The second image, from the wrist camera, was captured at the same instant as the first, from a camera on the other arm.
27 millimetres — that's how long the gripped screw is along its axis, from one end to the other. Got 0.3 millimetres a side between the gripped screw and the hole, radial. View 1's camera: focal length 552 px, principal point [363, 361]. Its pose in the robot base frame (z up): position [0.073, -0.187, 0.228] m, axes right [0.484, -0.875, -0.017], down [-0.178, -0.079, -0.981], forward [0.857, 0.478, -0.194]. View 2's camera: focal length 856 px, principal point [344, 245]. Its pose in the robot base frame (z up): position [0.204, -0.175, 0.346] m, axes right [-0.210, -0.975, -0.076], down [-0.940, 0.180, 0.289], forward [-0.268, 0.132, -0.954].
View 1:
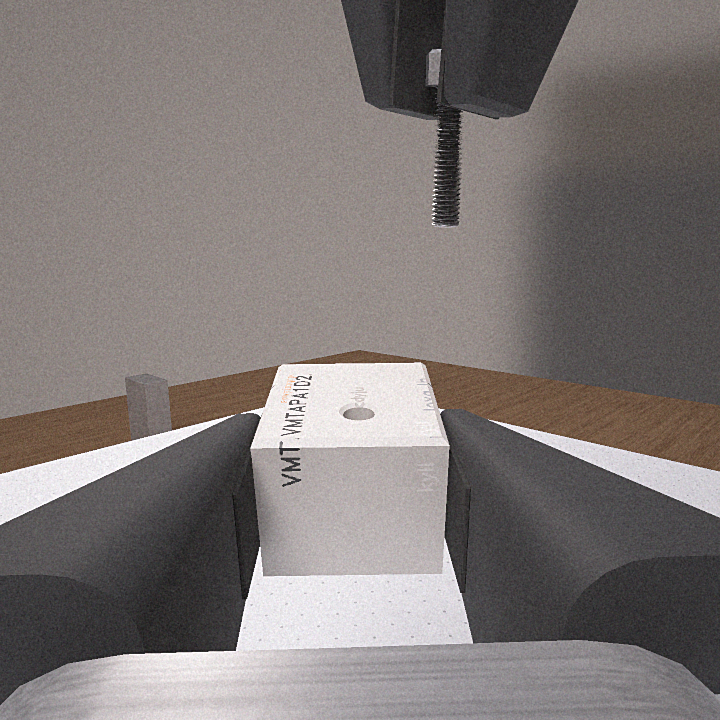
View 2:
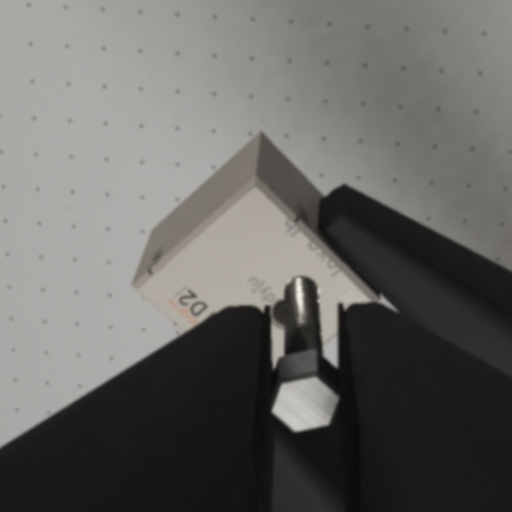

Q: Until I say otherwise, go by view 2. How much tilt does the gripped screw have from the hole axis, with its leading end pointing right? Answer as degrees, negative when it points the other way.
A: -1
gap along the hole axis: 29 mm
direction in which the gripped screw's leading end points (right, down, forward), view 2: [-0.06, -0.44, 0.90]
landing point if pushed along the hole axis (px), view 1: [438, 378]
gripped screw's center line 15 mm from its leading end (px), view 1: [449, 132]
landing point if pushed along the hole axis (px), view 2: [300, 211]
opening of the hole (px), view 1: [358, 411]
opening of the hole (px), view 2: [287, 314]
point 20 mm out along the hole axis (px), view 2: [286, 374]
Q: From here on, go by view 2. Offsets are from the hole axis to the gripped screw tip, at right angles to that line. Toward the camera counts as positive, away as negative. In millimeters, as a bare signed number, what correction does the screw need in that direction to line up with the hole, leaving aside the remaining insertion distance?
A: -20
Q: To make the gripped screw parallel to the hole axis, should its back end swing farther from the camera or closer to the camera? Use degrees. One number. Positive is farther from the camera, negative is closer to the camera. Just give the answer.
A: -1
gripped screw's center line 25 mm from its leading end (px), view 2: [305, 395]
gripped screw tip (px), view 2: [301, 290]
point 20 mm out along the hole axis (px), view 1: [357, 298]
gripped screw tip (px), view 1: [445, 225]
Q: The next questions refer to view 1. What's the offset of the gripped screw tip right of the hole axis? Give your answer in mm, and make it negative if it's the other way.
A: 14
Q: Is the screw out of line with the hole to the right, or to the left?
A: right
